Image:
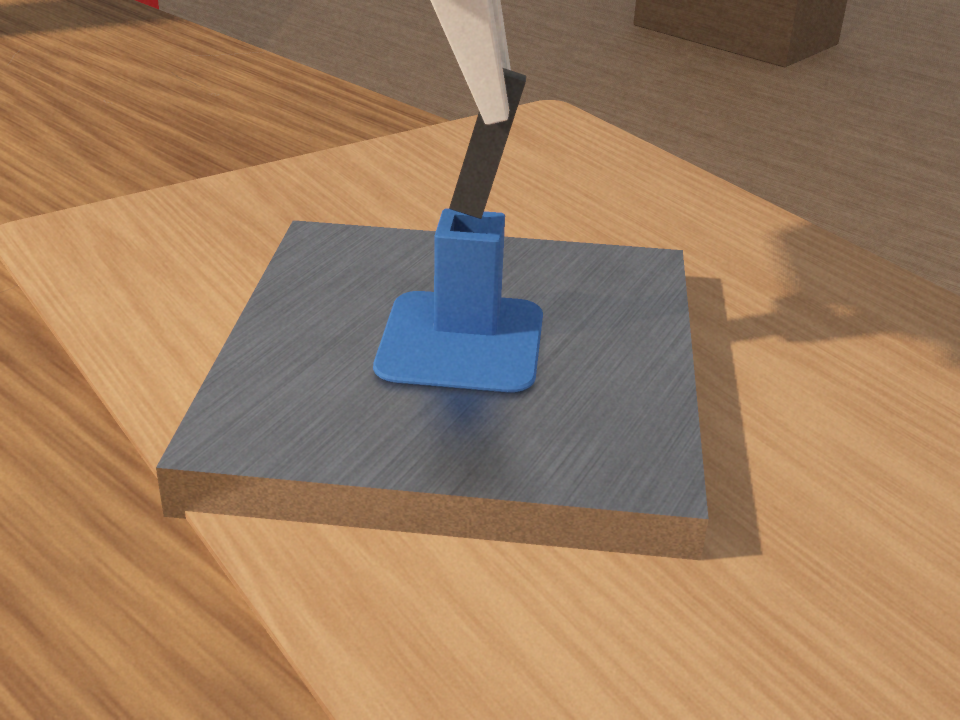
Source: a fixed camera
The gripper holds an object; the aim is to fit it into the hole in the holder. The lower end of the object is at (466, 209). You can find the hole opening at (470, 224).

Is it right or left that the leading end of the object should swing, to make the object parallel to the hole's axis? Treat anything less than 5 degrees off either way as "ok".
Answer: Right
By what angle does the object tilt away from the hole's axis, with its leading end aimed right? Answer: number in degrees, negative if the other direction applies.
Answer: -16
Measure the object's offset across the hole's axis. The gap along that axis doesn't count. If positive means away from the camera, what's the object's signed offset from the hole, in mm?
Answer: -3.8 mm
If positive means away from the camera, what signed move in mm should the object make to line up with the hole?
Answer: +3.8 mm
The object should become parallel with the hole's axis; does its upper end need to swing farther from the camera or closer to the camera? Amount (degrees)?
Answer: 9 degrees closer
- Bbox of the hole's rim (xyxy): [449, 214, 491, 233]
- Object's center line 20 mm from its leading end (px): (486, 144)
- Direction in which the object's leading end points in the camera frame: [-0.30, 0.87, 0.39]
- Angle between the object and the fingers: 34 degrees
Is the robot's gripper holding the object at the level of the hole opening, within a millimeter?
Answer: No
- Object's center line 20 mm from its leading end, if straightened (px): (467, 145)
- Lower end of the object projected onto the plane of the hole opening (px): (465, 229)
